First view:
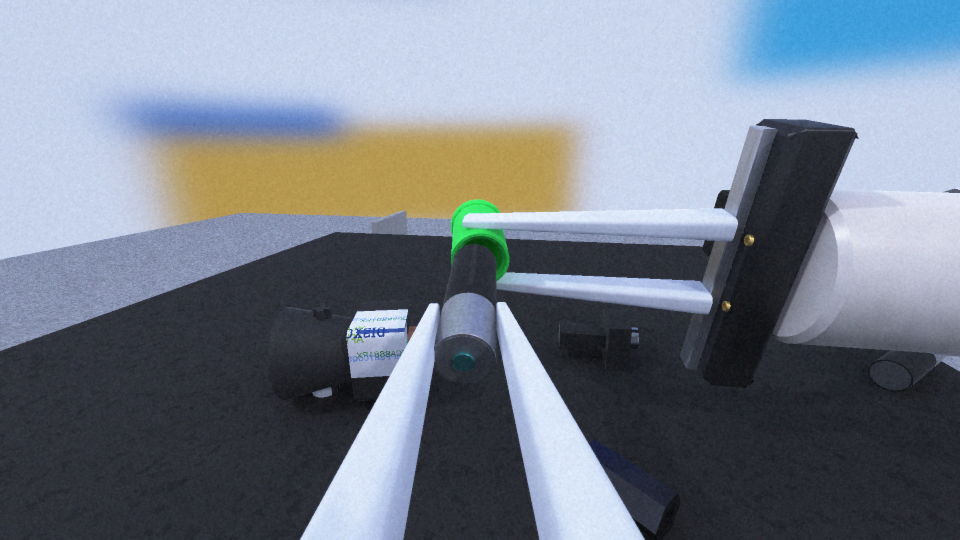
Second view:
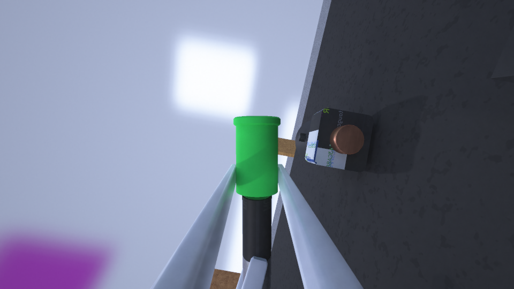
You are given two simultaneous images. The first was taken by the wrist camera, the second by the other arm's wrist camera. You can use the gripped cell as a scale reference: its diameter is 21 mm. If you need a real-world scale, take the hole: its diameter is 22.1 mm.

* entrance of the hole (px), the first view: (480, 260)
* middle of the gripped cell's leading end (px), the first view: (474, 263)
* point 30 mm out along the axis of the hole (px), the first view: (482, 291)
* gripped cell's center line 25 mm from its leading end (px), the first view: (471, 289)
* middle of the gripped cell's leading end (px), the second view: (257, 194)
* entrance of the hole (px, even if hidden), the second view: (257, 190)
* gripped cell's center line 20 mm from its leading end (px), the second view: (256, 221)
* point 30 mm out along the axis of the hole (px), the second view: (257, 233)
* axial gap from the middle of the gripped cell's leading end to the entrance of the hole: 3.4 mm
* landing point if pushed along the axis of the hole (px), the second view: (257, 189)
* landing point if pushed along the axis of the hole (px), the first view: (474, 260)

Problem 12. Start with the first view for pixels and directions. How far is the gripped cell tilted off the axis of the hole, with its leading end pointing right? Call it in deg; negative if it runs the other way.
4

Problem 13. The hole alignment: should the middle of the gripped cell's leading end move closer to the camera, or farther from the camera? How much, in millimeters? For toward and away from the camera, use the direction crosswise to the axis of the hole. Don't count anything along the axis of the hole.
0.2 mm farther

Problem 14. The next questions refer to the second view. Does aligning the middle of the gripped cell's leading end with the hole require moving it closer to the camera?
yes

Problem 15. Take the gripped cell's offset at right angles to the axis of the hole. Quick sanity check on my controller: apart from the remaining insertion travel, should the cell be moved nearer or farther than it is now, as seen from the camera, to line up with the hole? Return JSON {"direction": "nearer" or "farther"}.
{"direction": "nearer"}
